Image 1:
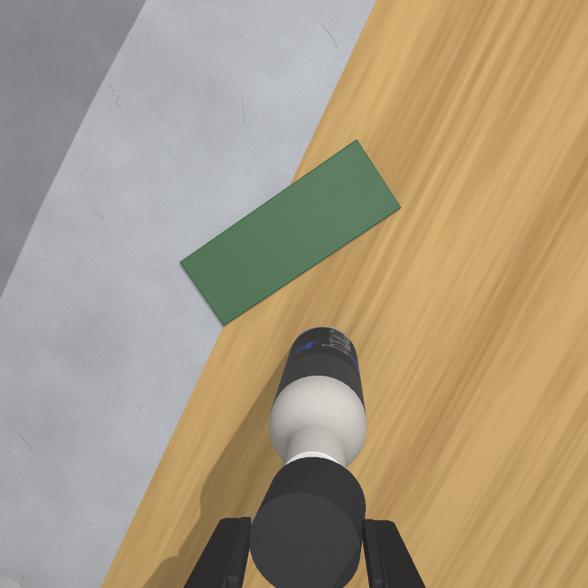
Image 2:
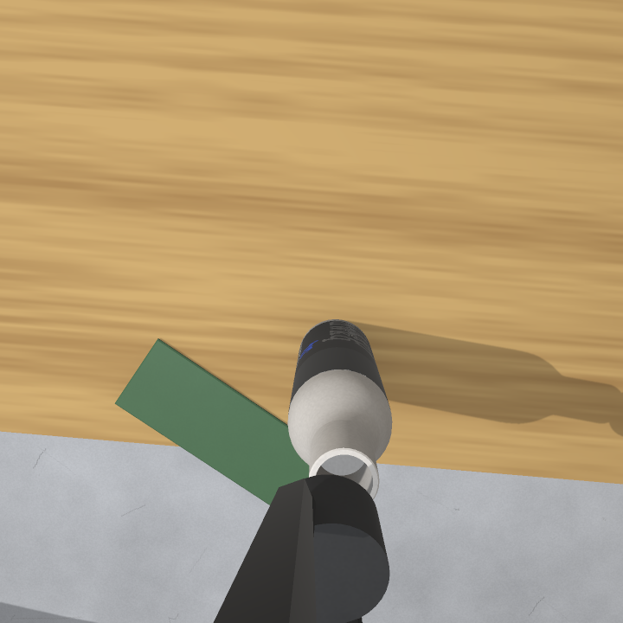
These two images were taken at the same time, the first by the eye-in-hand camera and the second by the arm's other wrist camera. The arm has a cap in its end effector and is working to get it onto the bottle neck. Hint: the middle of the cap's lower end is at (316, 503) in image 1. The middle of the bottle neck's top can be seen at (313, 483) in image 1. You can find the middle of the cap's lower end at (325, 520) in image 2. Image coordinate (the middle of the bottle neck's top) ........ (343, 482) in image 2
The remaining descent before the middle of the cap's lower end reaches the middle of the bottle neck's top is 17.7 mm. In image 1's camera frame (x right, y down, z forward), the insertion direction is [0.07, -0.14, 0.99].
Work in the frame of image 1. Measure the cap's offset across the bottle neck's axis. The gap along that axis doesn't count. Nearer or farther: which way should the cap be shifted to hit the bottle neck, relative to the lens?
Farther
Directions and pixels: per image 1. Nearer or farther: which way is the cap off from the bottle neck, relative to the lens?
Nearer
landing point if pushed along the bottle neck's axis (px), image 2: (325, 482)
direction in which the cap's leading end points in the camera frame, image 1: [0.18, -0.14, 0.97]
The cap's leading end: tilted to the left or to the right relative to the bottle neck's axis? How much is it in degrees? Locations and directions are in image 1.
6.3° right
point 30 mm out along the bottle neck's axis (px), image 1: (307, 552)
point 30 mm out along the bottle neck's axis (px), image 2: (348, 552)
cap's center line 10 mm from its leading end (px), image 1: (309, 527)
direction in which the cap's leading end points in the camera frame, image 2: [-0.02, -0.27, 0.96]
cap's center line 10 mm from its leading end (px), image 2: (328, 551)
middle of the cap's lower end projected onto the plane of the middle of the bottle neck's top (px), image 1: (318, 468)
